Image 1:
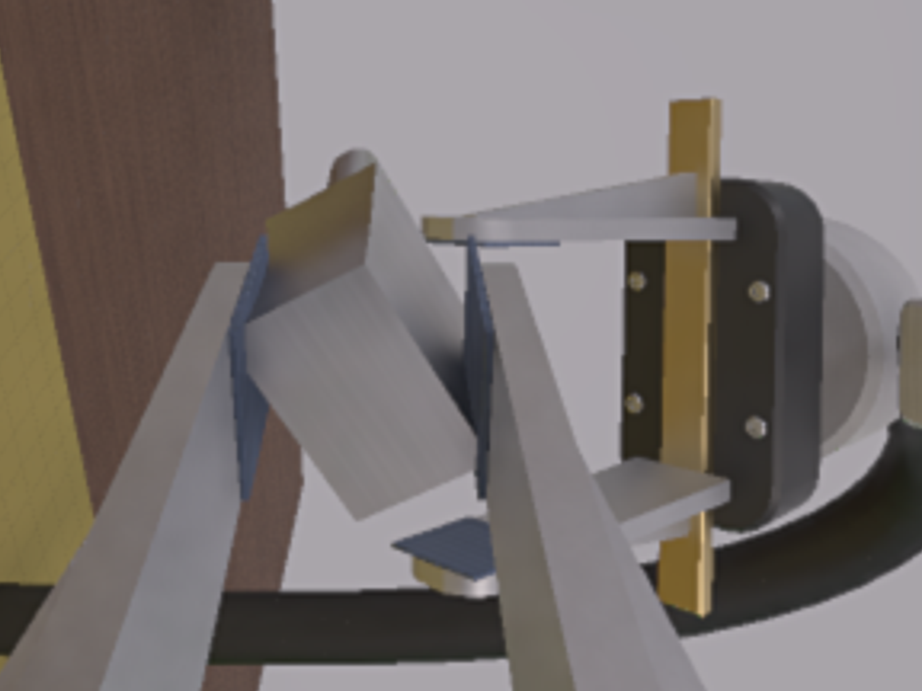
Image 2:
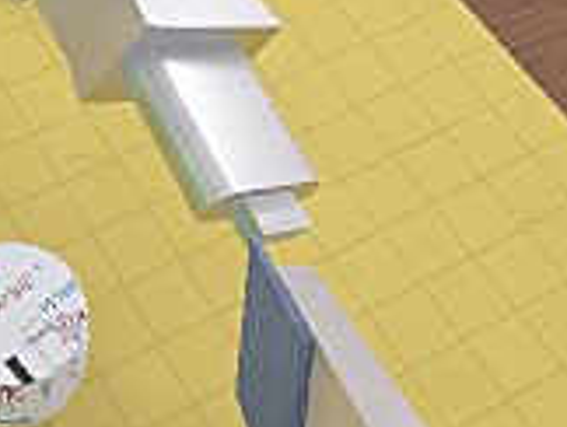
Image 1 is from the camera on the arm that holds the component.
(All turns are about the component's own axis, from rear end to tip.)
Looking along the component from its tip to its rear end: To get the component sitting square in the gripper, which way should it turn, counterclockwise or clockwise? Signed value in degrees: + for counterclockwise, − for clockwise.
30
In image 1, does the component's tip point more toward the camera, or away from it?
away
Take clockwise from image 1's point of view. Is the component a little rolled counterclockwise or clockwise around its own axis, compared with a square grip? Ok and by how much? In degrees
counterclockwise, 30°
